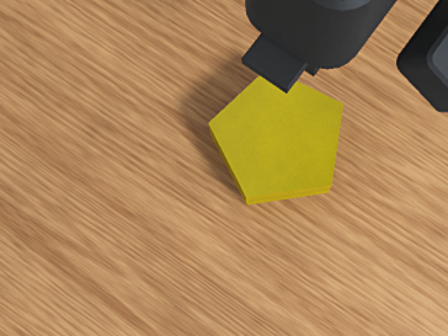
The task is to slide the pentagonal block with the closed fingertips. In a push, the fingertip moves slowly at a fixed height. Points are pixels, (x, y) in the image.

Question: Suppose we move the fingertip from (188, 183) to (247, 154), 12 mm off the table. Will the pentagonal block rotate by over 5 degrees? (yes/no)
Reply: no
